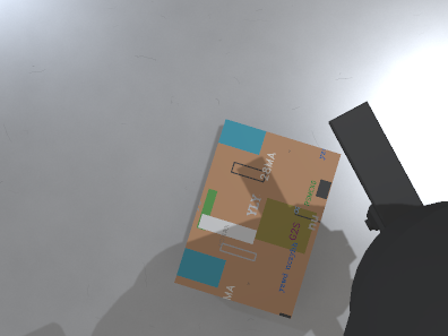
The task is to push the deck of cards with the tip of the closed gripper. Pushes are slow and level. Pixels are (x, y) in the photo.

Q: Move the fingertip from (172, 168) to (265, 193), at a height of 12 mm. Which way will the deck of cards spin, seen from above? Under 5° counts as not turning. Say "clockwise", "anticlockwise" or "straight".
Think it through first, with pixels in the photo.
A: In the photo, it goes mostly right.
The center of mass is at (260, 216).
The push's line passes above the center of mass.
Pushing right, above the center of mass, turns it clockwise.
Answer: clockwise
